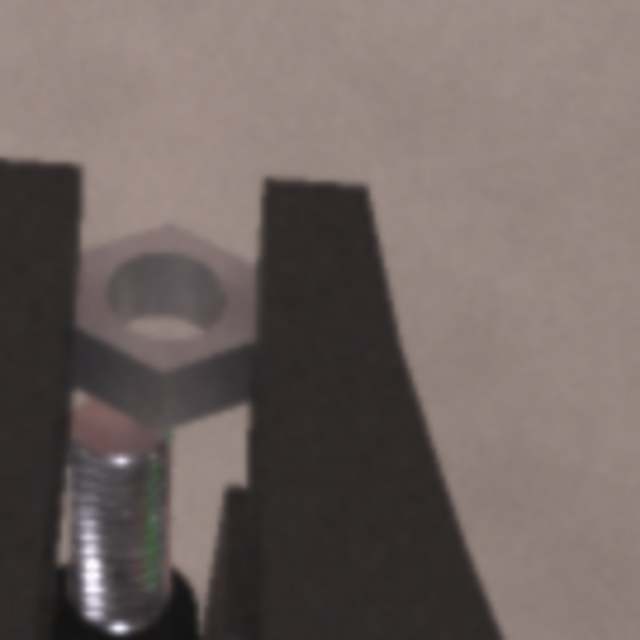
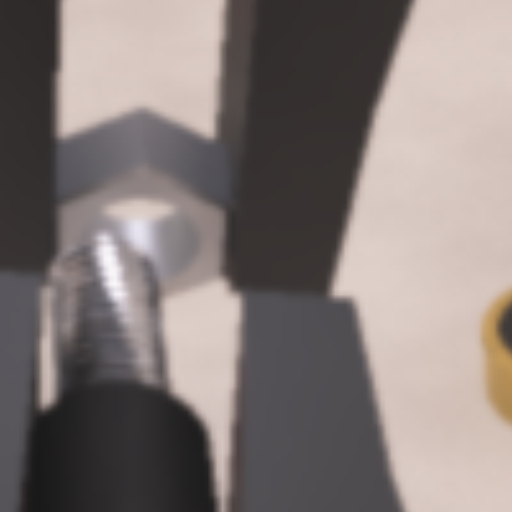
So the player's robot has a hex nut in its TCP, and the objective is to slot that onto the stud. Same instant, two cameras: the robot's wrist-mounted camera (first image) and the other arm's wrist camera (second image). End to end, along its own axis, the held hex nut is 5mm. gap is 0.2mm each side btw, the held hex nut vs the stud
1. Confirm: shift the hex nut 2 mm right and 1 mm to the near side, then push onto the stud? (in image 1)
Not yet. That move goes the wrong way. Tilt the hex nut's rear end 7° to the far side, pivoting on its leading end. Shift the hex nut 2 mm left and 1 mm to the near side. Then guide it straight on.
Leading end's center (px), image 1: (162,360)
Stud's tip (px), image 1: (120,424)
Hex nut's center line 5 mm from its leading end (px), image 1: (166,296)
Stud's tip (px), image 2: (102,277)
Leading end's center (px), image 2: (140,243)
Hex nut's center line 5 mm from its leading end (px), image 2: (138,180)
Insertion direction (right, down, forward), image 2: [-0.08, 0.51, -0.86]
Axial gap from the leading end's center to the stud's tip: 4 mm
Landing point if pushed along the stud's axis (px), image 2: (145,289)
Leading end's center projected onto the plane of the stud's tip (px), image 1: (161,417)

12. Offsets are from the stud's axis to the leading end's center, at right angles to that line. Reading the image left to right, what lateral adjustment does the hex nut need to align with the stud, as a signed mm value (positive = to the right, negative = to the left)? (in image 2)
-2 mm
